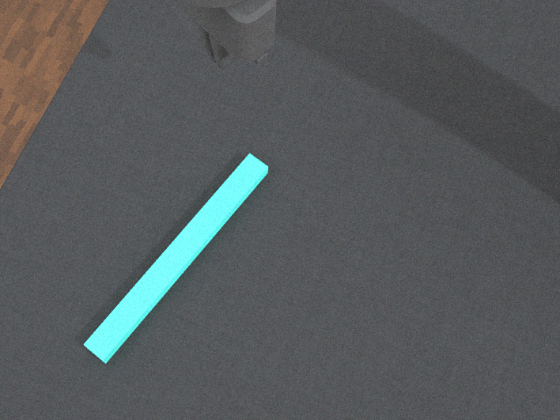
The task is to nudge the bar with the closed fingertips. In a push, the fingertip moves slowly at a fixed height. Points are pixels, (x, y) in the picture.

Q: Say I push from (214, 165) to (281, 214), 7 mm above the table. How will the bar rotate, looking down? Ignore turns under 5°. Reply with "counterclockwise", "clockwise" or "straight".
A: clockwise
